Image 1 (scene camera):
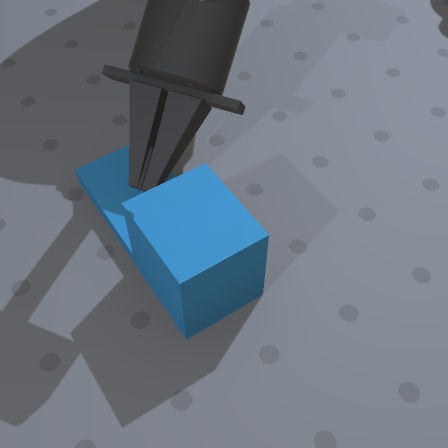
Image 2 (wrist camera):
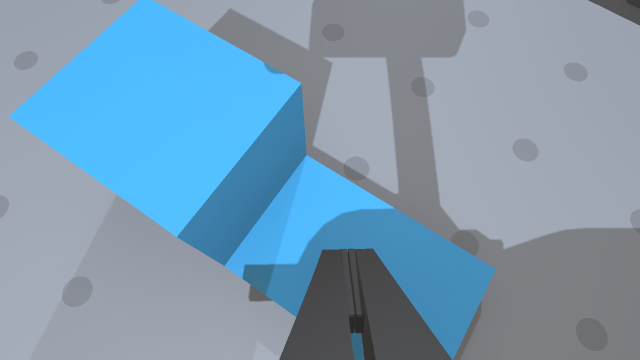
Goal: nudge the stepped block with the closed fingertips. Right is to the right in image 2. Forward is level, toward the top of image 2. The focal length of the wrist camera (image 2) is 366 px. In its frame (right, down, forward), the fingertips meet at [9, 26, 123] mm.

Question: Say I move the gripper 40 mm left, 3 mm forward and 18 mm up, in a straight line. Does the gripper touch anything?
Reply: Yes.

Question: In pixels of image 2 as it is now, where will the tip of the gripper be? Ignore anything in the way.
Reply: [216, 236]

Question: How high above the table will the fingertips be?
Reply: 36 mm
